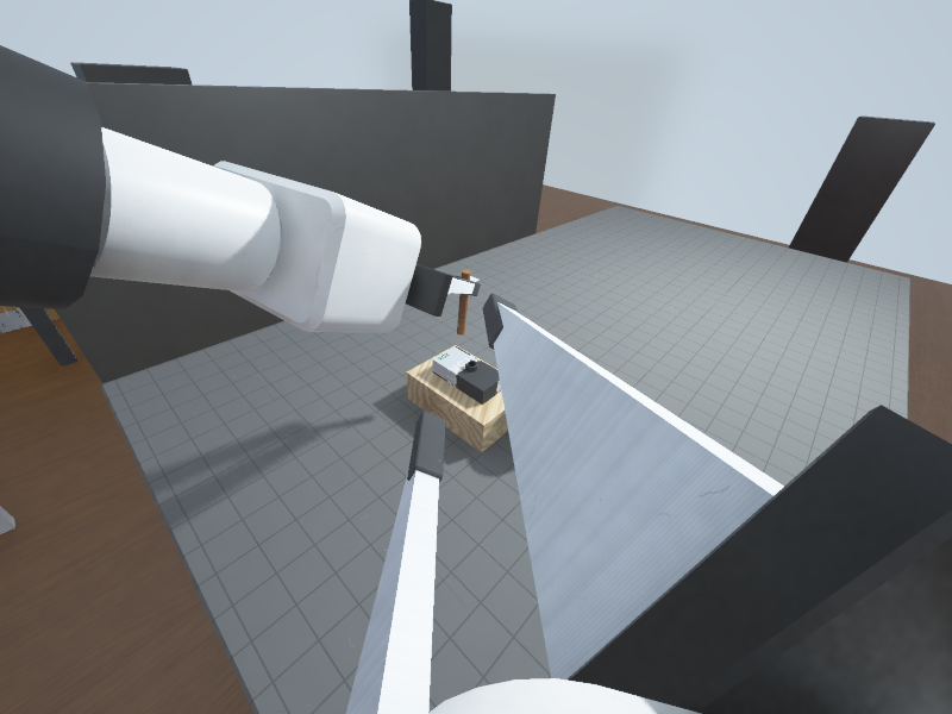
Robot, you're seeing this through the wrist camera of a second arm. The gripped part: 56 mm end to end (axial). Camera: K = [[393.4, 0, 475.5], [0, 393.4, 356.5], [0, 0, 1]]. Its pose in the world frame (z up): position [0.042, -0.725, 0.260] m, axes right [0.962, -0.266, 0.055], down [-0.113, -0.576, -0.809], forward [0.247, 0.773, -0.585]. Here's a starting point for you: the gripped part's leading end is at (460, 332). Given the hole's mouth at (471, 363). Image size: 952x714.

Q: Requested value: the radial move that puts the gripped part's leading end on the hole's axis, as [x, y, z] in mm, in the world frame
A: [8.0, -10.2, 0.0]
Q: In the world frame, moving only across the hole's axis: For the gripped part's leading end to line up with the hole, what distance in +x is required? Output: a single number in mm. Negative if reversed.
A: 8
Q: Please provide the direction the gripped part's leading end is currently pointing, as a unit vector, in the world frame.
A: [-0.03, 0.03, -1.00]
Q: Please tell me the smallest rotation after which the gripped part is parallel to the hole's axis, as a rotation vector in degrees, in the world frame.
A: [-1, -2, 0]
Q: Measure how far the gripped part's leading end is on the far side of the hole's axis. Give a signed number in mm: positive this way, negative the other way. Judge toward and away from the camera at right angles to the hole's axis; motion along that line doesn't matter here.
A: 8
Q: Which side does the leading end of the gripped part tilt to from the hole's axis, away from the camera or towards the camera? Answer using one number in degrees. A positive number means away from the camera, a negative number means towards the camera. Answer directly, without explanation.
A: 1
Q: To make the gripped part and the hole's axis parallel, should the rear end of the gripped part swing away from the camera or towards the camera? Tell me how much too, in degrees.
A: 1 degree away
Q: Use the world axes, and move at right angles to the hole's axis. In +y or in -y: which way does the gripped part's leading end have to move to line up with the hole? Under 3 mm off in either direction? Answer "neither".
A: -y
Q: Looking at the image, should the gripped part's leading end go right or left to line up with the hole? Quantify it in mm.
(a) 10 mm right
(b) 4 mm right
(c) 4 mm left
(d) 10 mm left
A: a
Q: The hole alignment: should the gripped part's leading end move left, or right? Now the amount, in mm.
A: 10 mm right
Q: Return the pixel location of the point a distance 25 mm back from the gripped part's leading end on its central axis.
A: (463, 307)
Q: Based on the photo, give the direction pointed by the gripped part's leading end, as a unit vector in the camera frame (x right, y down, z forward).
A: [-0.09, 0.80, 0.60]
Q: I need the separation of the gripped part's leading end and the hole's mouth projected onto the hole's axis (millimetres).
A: 26
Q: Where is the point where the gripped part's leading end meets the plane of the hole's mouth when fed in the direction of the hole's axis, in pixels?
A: (460, 357)
